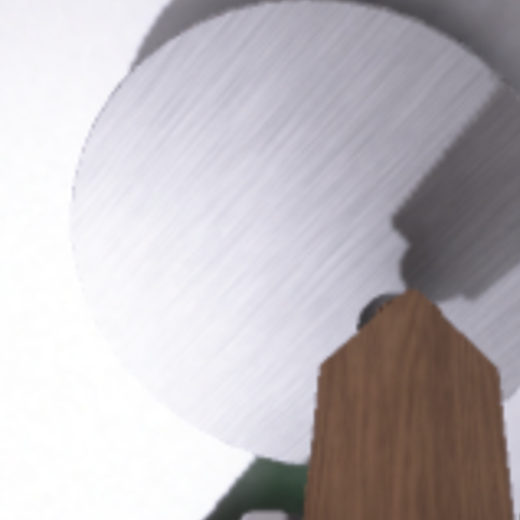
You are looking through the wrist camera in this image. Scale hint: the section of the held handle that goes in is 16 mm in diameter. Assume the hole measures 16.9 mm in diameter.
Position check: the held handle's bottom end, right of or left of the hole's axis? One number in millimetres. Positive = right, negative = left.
2.6
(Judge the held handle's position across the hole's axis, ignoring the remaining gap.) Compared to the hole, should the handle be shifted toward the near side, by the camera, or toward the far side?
Toward the far side, 6.1 mm.
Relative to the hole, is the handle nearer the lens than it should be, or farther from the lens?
Nearer
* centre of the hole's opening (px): [396, 327]
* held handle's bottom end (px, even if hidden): [409, 328]
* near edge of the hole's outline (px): [396, 291]
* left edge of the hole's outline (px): [357, 327]
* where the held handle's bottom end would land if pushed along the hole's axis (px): [409, 302]
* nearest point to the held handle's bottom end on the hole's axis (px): [396, 355]
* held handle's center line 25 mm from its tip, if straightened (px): [409, 397]
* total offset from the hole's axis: 6.6 mm
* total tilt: 0 degrees
